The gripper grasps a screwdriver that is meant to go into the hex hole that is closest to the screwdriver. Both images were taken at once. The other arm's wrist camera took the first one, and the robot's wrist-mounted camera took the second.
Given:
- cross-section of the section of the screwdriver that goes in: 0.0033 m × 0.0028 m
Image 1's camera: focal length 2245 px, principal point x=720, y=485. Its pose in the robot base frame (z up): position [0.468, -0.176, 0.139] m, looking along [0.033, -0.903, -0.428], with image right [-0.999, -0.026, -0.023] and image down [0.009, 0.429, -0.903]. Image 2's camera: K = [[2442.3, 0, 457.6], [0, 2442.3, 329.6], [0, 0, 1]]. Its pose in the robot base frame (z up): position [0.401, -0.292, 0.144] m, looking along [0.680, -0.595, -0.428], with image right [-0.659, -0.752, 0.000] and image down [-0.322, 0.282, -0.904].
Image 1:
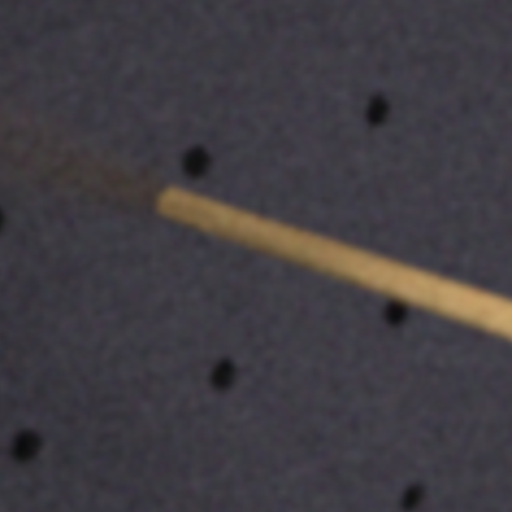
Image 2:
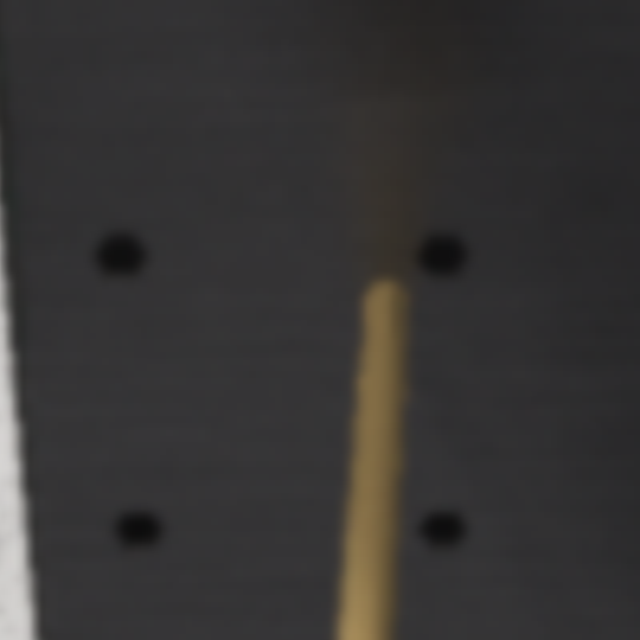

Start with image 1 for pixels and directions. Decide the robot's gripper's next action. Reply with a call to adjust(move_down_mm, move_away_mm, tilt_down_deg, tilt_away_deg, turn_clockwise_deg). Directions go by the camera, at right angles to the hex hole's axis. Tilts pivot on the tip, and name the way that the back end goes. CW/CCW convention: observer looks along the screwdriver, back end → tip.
adjust(-4.9, 2.1, 0, 0, 16)
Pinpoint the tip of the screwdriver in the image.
x=169, y=203
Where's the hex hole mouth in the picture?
x=198, y=163
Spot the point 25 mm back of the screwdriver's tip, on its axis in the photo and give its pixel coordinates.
x=317, y=254
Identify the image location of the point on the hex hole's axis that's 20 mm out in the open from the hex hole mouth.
x=315, y=200
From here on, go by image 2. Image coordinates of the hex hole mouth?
x=443, y=258
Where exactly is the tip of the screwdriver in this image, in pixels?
x=387, y=297
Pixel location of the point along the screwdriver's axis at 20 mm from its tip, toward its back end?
x=380, y=417
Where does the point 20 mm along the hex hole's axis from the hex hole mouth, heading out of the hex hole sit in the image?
x=441, y=374
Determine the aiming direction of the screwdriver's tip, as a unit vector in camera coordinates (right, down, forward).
[0.00, -0.43, 0.90]
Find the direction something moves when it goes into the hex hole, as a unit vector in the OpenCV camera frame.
[0.00, -0.43, 0.90]
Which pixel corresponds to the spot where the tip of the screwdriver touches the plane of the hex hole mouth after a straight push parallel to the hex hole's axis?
x=387, y=297
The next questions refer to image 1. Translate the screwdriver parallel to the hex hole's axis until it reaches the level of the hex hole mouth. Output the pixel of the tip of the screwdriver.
x=168, y=203
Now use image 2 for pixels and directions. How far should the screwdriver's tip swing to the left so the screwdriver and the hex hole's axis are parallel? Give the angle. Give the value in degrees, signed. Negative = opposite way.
0
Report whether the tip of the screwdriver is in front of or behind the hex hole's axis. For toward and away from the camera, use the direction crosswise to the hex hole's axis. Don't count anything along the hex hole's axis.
behind
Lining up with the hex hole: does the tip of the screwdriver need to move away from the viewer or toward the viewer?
toward
